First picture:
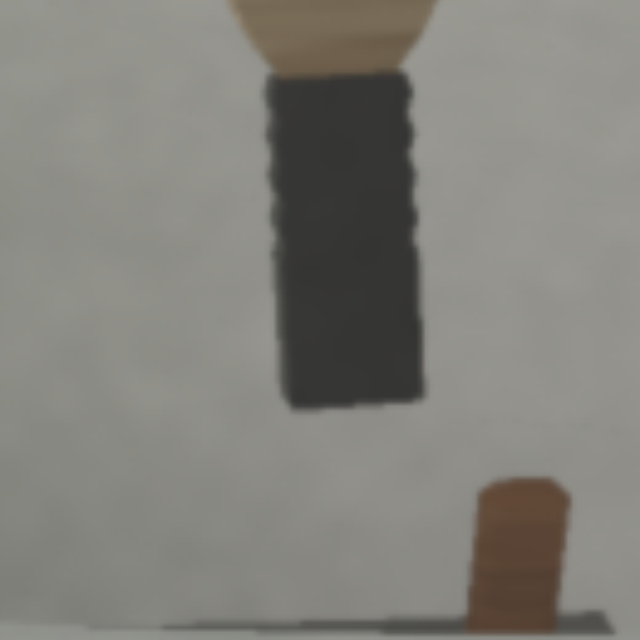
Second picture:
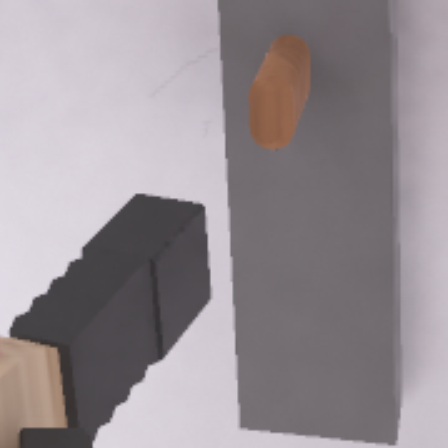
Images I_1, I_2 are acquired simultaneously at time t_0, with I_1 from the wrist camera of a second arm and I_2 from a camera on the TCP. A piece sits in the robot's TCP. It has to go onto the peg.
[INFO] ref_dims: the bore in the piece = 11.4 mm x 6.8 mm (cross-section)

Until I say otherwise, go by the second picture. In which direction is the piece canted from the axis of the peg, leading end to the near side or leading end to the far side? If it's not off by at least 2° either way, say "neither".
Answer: Near side

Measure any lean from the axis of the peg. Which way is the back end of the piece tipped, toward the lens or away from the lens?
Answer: Away from the lens

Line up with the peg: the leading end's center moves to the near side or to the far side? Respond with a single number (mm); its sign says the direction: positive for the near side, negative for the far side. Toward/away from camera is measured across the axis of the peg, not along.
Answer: 21.7

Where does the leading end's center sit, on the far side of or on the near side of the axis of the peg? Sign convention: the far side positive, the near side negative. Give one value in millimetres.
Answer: 21.7

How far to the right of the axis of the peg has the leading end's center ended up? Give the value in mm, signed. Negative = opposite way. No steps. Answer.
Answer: -4.5

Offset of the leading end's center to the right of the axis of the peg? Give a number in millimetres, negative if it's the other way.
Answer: -4.5

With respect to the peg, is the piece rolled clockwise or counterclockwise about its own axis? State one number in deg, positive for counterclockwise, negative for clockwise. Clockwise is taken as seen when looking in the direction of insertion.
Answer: -0.6

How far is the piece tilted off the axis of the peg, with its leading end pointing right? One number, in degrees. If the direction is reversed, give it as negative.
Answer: 9.7

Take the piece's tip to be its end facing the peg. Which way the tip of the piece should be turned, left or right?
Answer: It should be turned to the left.
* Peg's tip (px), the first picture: (525, 484)
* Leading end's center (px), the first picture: (351, 397)
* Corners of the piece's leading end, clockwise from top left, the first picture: (279, 393), (409, 383), (426, 401), (291, 412)
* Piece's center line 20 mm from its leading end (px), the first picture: (343, 224)
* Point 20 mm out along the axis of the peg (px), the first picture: (543, 318)
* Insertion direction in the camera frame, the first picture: [-0.07, 0.95, 0.31]
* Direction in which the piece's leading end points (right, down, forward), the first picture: [0.05, 0.99, 0.11]
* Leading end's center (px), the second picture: (173, 246)
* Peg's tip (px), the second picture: (269, 117)
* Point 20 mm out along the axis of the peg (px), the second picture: (245, 172)
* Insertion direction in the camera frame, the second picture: [0.36, -0.31, 0.88]
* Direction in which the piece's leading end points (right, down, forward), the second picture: [0.55, -0.37, 0.75]
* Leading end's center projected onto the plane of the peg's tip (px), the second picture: (180, 231)
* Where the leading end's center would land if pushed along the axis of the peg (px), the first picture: (349, 436)

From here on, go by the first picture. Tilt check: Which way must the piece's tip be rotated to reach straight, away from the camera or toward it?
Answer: The tip must be rotated 11.4° away from the camera.

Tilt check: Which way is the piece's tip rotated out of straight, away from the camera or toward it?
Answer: The tip is rotated 11.4° toward the camera.

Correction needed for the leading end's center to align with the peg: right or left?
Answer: Right

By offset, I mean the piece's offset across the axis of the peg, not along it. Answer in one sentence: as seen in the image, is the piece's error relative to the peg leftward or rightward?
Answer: Its error is leftward.

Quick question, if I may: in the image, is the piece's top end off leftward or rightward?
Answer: It is off 7.1° leftward.
